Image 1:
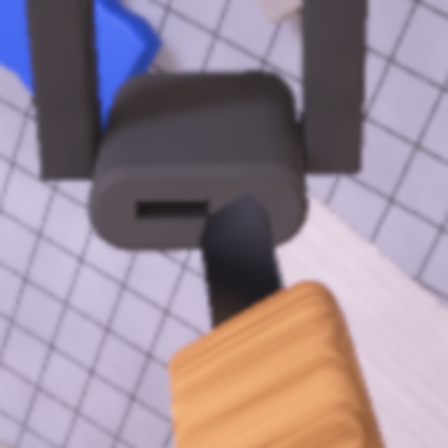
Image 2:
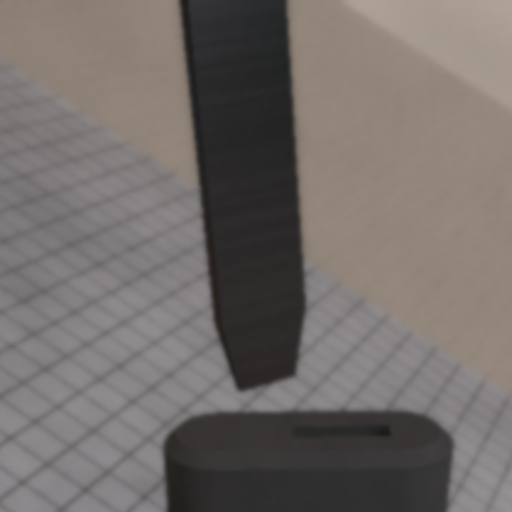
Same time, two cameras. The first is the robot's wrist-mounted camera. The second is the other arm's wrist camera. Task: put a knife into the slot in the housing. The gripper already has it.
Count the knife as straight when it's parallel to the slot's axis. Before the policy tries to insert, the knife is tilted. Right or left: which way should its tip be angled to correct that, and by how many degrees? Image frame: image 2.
Left, 5 degrees
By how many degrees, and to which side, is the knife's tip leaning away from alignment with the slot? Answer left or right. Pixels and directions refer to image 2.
5 degrees, right
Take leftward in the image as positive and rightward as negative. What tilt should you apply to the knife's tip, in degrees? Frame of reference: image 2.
5°
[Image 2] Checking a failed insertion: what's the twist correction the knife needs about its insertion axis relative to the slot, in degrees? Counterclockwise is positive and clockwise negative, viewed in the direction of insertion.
-30°
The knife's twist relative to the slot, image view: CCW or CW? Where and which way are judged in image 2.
CCW
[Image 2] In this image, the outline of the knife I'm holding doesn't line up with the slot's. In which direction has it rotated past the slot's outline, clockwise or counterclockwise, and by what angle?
Counterclockwise, 30°.
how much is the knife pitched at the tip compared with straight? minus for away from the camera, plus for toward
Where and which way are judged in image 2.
+3°
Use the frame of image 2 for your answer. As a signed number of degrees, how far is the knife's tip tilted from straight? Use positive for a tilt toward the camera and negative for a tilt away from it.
+3°
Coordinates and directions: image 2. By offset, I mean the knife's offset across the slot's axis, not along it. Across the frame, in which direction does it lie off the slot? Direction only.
left
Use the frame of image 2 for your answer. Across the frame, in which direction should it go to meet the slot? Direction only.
right
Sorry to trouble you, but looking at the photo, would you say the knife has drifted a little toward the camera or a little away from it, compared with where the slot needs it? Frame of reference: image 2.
toward
